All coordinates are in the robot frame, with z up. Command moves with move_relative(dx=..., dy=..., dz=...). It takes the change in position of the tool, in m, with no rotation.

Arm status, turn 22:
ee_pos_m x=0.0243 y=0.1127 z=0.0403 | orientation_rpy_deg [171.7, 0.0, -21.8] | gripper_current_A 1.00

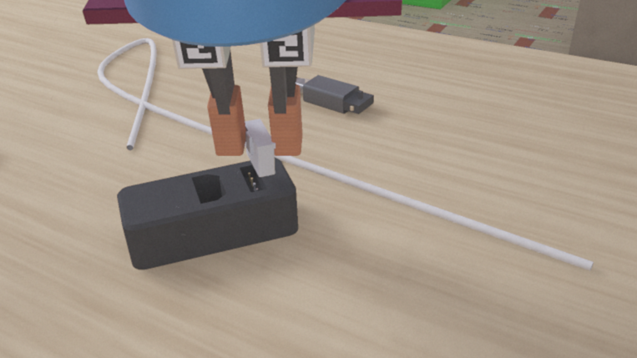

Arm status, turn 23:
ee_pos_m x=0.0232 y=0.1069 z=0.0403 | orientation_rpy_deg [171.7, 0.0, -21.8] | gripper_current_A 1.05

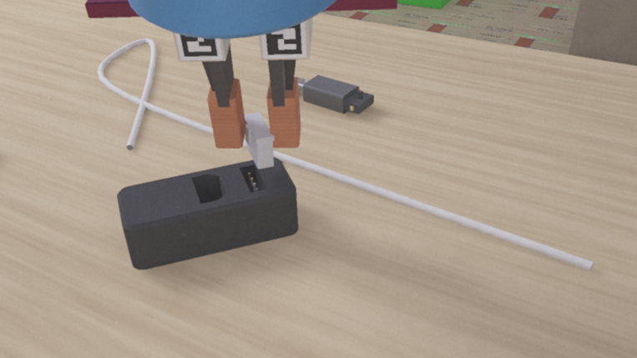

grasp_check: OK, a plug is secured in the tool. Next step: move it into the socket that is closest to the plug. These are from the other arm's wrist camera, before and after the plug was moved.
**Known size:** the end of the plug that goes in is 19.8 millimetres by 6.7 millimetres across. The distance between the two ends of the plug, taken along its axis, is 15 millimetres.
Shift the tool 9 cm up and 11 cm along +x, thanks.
move_relative(dx=0.1100, dy=0.0000, dz=0.0900)
